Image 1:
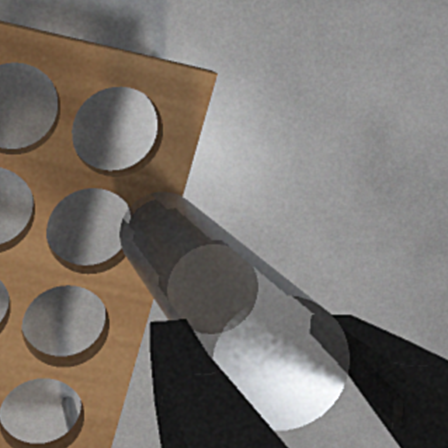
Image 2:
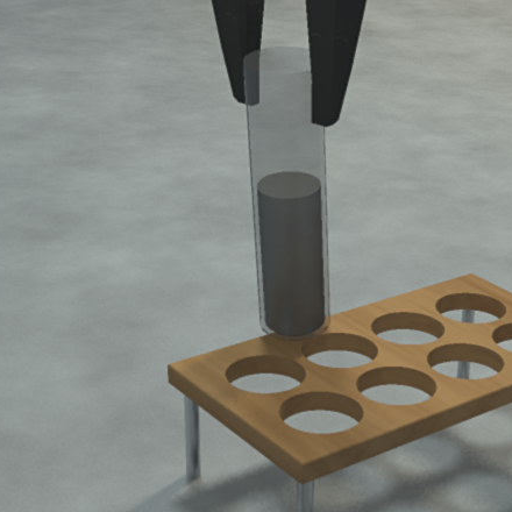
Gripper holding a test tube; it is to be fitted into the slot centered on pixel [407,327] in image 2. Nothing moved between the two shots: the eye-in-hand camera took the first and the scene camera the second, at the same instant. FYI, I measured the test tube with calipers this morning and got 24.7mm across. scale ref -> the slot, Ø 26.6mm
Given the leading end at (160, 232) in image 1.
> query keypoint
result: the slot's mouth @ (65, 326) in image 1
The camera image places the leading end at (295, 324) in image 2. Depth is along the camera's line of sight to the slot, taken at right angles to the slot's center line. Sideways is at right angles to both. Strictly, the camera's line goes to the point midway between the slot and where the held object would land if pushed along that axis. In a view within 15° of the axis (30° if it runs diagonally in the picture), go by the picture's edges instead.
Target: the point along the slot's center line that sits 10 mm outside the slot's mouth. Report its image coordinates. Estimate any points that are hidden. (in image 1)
(70, 342)

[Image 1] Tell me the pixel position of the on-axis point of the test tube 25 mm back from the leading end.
(182, 255)

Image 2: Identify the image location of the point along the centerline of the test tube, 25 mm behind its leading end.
(292, 261)

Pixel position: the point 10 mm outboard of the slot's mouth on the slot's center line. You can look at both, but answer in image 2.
(409, 302)

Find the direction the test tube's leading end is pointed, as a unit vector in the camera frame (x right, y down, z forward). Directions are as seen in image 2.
[-0.01, 0.84, 0.55]

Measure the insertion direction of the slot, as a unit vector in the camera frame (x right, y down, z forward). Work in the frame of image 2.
[-0.05, 0.88, 0.47]

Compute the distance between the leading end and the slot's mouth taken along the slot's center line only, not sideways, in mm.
3.4

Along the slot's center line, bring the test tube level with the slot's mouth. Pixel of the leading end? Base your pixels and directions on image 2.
(295, 332)

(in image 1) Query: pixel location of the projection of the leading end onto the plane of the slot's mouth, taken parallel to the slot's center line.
(158, 228)

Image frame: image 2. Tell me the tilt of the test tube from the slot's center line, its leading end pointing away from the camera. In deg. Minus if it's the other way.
5.4

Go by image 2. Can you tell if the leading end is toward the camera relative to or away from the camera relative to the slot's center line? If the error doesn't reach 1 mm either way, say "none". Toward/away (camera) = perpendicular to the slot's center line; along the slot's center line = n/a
Toward

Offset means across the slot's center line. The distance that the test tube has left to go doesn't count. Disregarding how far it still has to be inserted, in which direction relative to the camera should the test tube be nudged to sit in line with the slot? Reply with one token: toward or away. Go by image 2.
away

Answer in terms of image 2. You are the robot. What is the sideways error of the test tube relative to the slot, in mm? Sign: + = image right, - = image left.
-40.0 mm

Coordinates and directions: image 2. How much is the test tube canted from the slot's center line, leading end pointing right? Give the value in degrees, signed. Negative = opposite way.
2.6

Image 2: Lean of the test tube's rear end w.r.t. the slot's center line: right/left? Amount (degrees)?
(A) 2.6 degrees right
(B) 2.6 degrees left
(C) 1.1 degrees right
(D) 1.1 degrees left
B
